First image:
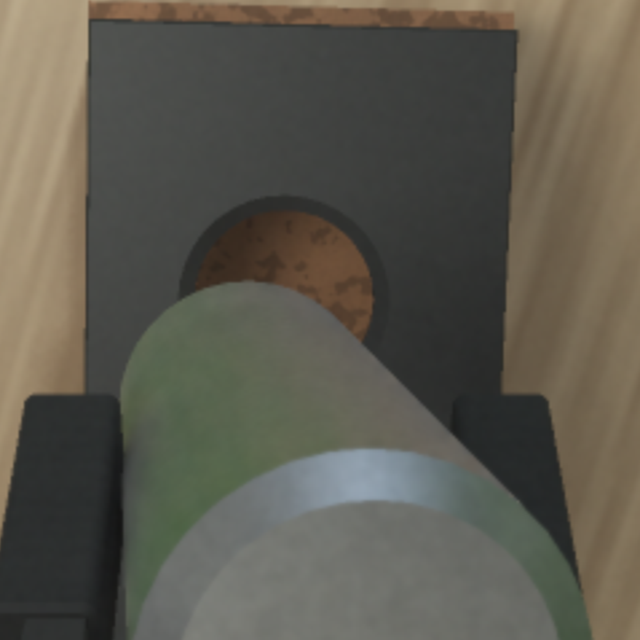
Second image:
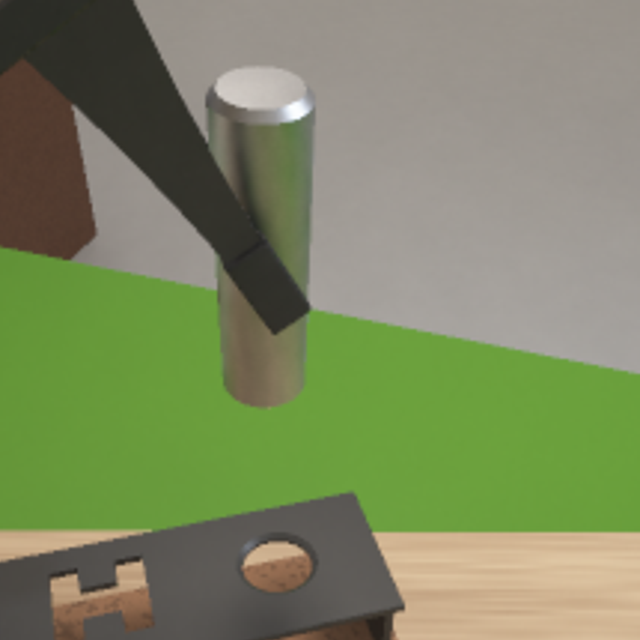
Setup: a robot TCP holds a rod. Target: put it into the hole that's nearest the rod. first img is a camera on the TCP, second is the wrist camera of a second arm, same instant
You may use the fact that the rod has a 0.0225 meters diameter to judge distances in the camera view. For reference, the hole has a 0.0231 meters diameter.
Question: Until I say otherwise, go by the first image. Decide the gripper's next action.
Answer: Swing the rod's tail end 5° left, pivoting on its tip. Shift the rod 0.0034 m right and 0.0007 m up in the image. Then slide it straight in.

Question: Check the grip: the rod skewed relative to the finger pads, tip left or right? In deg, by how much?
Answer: 5° left
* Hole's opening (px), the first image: [283, 301]
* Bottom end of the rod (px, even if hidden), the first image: [244, 404]
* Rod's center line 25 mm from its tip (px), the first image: [268, 459]
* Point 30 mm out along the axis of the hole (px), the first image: [283, 334]
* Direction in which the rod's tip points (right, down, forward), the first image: [-0.10, -0.15, 0.98]
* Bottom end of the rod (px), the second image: [264, 384]
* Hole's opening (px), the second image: [277, 562]
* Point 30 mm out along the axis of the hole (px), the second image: [274, 497]
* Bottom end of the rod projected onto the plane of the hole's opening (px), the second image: [272, 555]
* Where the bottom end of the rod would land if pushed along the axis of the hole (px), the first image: [257, 307]

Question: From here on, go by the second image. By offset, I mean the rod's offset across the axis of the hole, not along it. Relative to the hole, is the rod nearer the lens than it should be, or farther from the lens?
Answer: Farther

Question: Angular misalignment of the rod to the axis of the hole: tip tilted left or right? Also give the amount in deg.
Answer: 2° left
